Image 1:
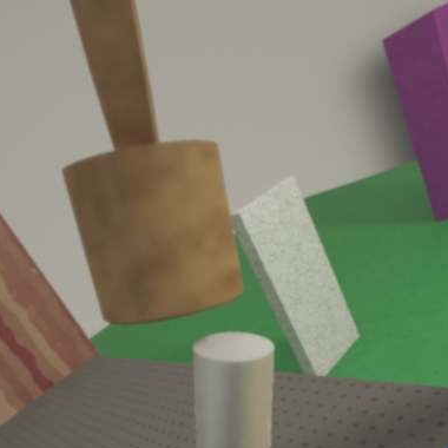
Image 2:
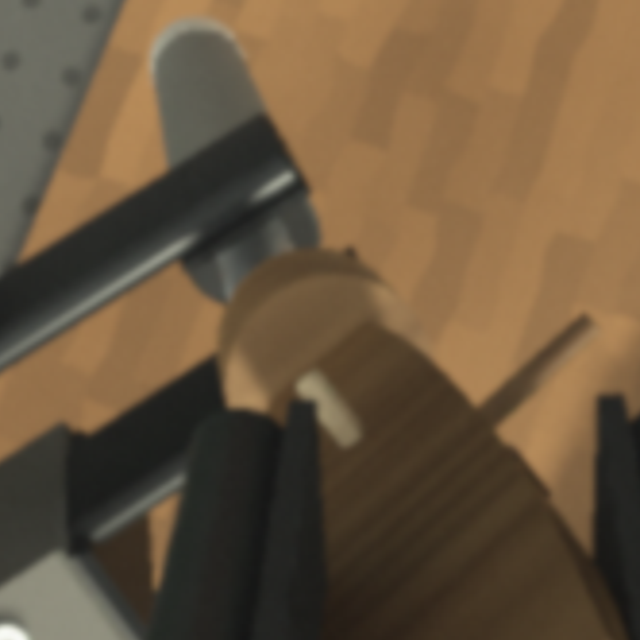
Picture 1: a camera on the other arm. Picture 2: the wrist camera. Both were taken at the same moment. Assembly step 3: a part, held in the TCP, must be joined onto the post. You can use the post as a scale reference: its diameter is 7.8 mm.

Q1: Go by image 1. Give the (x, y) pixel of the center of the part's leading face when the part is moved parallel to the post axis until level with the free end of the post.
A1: (176, 333)
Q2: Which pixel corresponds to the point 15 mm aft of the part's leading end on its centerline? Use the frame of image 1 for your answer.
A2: (138, 145)
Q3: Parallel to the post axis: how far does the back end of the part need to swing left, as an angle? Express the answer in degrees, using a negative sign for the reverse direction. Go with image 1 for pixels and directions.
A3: -10
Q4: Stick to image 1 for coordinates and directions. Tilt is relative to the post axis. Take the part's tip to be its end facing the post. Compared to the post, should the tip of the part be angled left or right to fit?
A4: Left.
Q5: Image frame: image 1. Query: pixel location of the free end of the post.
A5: (233, 345)
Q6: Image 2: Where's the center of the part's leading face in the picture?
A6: (310, 339)
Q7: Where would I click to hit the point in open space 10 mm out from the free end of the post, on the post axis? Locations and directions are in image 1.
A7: (233, 239)
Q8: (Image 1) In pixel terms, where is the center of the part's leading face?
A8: (174, 304)
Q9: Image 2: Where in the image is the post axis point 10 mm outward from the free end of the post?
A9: (321, 467)
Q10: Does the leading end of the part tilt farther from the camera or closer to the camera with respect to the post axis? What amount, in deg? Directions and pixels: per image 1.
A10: 5 degrees closer
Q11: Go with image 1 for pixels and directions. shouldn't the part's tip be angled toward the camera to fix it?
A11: no
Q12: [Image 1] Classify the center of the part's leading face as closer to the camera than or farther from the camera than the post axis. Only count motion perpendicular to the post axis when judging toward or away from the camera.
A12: Farther
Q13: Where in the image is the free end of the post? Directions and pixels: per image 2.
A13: (303, 408)
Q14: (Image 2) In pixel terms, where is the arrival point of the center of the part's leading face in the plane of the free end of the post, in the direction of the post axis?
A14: (304, 324)
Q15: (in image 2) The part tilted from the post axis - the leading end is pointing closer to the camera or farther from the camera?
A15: Farther
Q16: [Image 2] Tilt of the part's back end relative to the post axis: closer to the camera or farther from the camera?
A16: Closer
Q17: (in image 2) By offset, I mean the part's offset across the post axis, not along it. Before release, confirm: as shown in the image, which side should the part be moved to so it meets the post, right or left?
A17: Left
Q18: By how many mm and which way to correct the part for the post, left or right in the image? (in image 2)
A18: 2.2 mm left
